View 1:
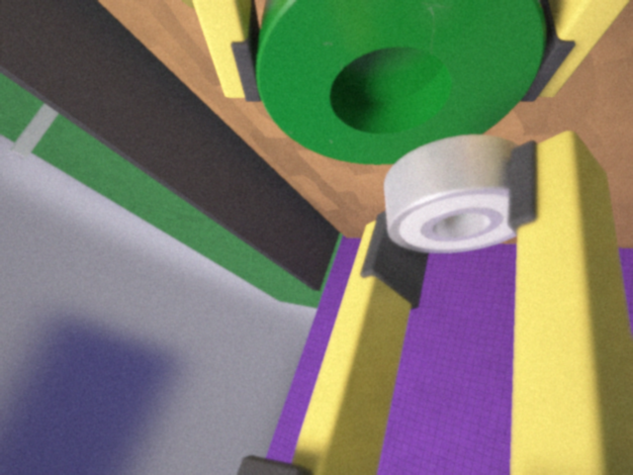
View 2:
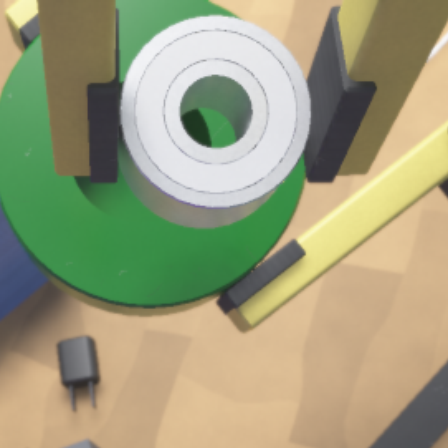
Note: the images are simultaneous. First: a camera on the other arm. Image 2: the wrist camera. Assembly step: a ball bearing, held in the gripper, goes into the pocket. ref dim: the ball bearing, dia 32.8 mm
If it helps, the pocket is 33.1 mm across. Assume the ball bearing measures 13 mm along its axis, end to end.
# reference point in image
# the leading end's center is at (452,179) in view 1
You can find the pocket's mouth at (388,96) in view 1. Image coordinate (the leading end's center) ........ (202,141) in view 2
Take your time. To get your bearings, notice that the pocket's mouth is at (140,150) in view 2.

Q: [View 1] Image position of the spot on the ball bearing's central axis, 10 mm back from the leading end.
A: (458,215)
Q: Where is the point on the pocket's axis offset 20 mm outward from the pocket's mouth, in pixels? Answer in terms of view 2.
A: (144,113)
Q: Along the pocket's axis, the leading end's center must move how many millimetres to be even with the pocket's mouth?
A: 28 mm
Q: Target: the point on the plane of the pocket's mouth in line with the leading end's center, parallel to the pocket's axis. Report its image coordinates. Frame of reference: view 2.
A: (185,188)
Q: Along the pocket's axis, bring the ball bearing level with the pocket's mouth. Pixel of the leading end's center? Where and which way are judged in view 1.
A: (440,88)
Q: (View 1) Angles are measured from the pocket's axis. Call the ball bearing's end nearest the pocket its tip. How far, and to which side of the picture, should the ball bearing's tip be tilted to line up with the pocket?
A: 2° to the right
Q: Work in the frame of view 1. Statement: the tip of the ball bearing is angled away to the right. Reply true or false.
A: false
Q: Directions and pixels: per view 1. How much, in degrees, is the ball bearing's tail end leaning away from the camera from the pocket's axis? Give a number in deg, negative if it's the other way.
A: -1
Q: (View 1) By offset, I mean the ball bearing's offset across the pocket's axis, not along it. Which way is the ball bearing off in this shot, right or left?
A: It's off to the right.
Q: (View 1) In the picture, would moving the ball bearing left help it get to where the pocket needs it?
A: Yes
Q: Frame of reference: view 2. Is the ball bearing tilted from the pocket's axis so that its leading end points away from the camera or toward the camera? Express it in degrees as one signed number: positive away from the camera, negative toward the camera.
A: -1
